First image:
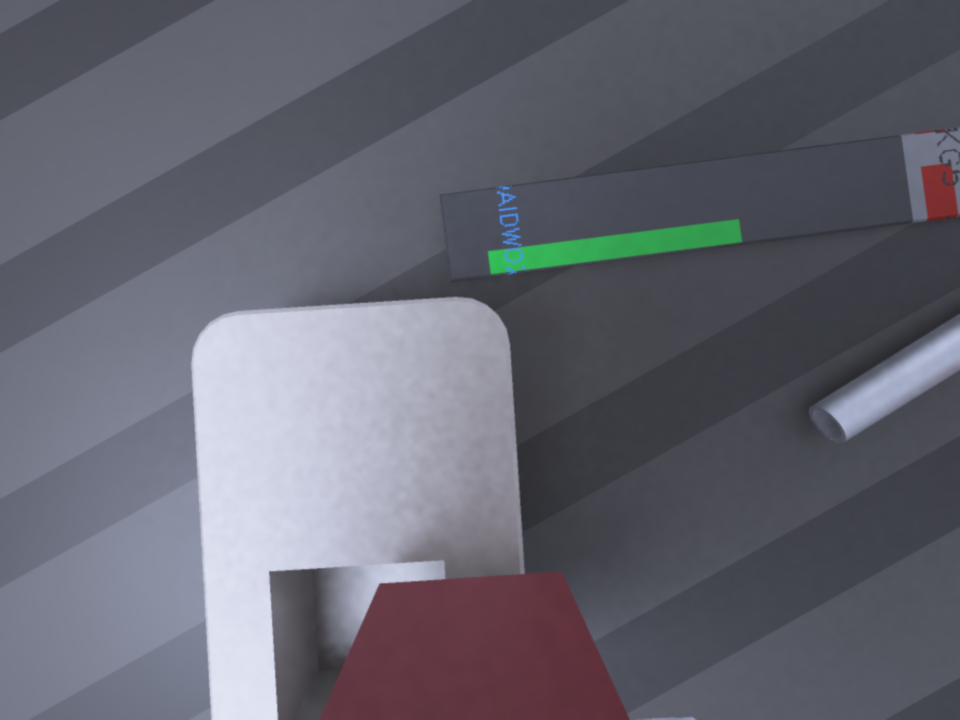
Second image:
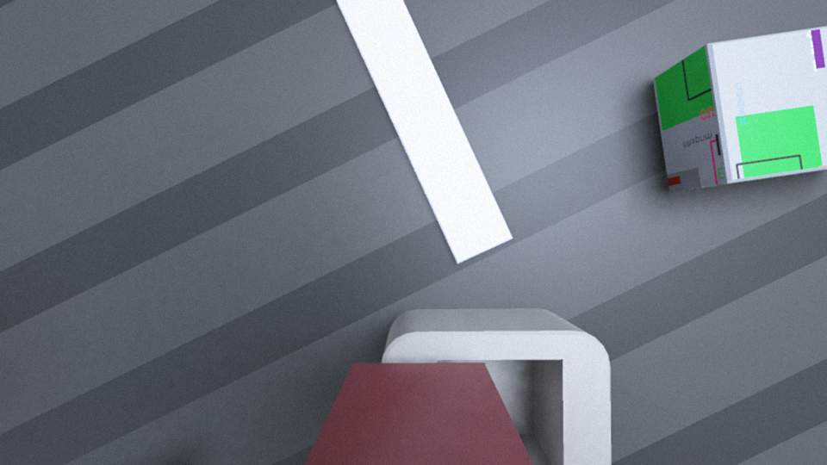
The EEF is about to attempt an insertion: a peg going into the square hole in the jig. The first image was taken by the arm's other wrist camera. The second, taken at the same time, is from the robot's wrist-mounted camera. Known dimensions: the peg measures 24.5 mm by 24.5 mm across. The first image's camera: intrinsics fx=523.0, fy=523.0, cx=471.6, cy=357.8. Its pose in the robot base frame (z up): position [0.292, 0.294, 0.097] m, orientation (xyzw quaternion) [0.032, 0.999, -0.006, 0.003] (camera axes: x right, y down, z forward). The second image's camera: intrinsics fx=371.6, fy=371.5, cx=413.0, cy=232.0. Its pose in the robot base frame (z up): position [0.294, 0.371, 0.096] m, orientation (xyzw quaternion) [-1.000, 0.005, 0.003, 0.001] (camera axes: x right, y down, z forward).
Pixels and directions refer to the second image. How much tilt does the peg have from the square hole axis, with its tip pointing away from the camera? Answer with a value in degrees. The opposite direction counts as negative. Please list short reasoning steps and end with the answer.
If it were straight, the peg would be seen about 27° from end-on
It's seen about 28° from end-on
Its tail end leans 28 - 27 = 1° farther from the camera, so its tip points closer to the camera
Final answer: -1
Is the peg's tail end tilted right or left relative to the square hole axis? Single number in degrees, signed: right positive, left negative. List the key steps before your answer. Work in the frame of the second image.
Tip at (419, 424)
10 mm back along its center line: (419, 457)
If it were straight, that would be at (419, 456)
The difference has a component of 0.8 px left
At about 6.12 px/mm, that's 0.8 / 6.12 = 0.1 mm
Its tail end leans asin(0.1 / 10) = 1° that way, so its tip points right
Final answer: -1
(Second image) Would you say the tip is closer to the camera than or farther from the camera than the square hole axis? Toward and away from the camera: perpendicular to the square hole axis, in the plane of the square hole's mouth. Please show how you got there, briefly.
The second image: tip at (419, 424), square hole at (500, 422)
The first image: tip at (476, 666), square hole at (361, 654)
Let g be the gap along the axis, d the offset away from the second image's camera, and s the offset to the right in the second image
s ≈ -15.4 mm
In the second image it looks -5.1 mm out along the axis: 0.49 g + 0.86 d + 0.16 s = -5.1
In the first image it looks -3.6 mm out along the axis: 0.51 g - 0.68 d + 0.53 s = -3.6
Solving: g = 2.8 mm, d = -4.6 mm
Final answer: closer
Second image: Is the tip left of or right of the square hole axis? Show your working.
Tip at (419, 424), square hole at (500, 422)
Gap along the axis ≈ 2.8 mm
Pushed straight in, it lands at (419, 417)
Its miss has a component of 78.1 px left
Scale that way ≈ 5.06 px/mm
Offset = 78.1 / 5.06 = 15.4 mm
Final answer: left
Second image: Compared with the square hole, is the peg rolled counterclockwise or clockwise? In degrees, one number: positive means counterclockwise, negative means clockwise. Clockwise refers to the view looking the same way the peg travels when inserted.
0
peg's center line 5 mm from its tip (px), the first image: (476, 688)
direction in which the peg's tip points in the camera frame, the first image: [0.00, 0.03, 1.00]
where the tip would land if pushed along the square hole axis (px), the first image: (476, 654)
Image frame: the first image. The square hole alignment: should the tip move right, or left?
left
